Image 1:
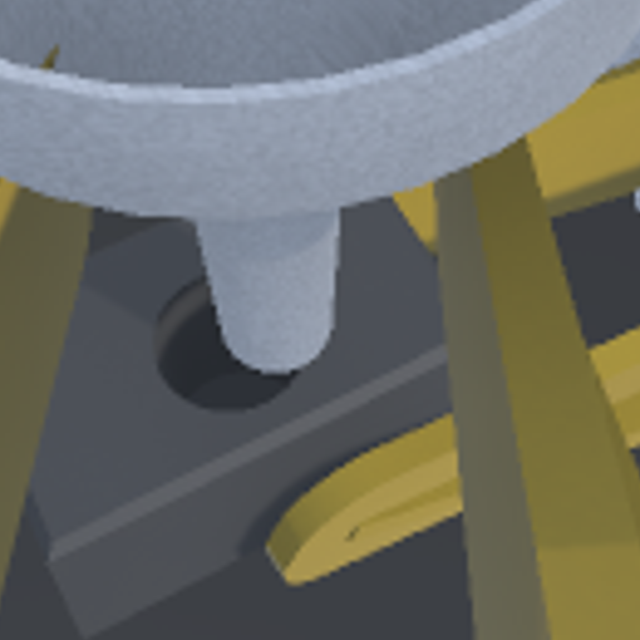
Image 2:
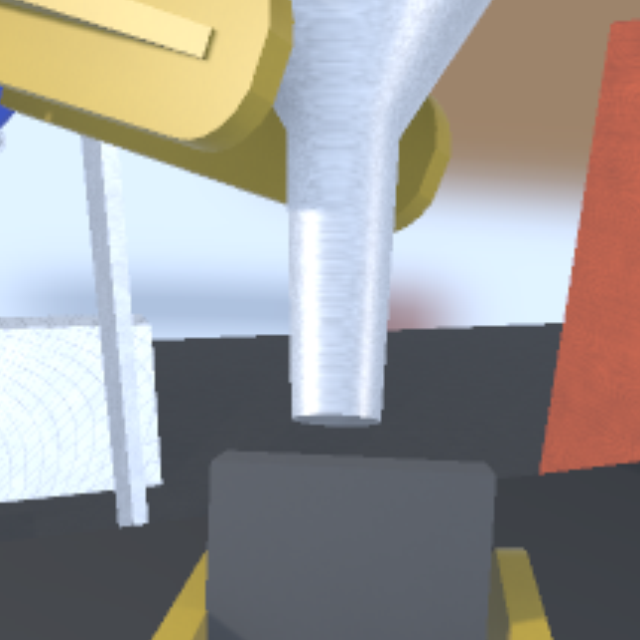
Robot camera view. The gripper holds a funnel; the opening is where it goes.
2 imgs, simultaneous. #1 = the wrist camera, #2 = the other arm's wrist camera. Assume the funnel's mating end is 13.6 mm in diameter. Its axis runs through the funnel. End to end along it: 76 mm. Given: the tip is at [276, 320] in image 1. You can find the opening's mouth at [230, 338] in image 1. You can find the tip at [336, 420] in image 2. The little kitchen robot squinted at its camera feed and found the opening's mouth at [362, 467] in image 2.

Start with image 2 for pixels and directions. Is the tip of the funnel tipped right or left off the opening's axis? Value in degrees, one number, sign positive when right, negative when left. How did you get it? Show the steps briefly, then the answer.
Tip at [336, 420]
30 mm back along its center line: [342, 167]
If it were straight, that would be at [348, 165]
The difference has a component of 6.3 px left
At about 8.39 px/mm, that's 6.3 / 8.39 = 0.8 mm
Its tail end leans asin(0.8 / 30) = 2° that way, so its tip points right
=> 2
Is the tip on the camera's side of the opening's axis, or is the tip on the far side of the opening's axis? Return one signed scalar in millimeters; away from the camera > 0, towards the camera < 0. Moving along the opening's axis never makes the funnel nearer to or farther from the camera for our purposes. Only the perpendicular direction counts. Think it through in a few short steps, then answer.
Image 2: tip at [336, 420], opening at [362, 467]
Image 1: tip at [276, 320], opening at [230, 338]
Let g be the gap along the axis, d the offset away from image 2's camera, and s the offset to the right in image 2
s ≈ -3.5 mm
In image 2 it looks 5.5 mm out along the axis: 1.0 g - 0.05 d = 5.5
In image 1 it looks 4.7 mm across the axis (right is positive): -0.87 d - 0.49 s = 4.7
Solving: g = 5.3 mm, d = -3.4 mm
=> -3.4
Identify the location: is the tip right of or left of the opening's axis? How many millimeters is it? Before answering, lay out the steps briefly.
Tip at [336, 420], opening at [362, 467]
Gap along the axis ≈ 5.3 mm
Pushed straight in, it lands at [334, 464]
Its miss has a component of 28.6 px left
Scale that way ≈ 8.07 px/mm
Offset = 28.6 / 8.07 = 3.5 mm
=> 3.5 mm left
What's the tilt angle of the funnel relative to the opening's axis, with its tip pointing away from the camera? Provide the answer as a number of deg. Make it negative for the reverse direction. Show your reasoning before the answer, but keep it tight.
Tip at [336, 420]
30 mm back along its center line: [342, 167]
If it were straight, that would be at [348, 165]
The difference has a component of 2.5 px away from the camera
At about 3.37 px/mm, that's 2.5 / 3.37 = 0.7 mm
Its tail end leans asin(0.7 / 30) = 1° that way, so its tip points towards the camera
=> -1
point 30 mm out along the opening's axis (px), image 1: [209, 174]
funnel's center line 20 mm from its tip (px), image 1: [267, 217]
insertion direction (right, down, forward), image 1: [0.05, 0.63, 0.78]
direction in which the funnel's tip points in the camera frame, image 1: [0.05, 0.60, 0.80]
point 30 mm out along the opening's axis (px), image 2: [375, 223]
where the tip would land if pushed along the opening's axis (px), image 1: [277, 345]
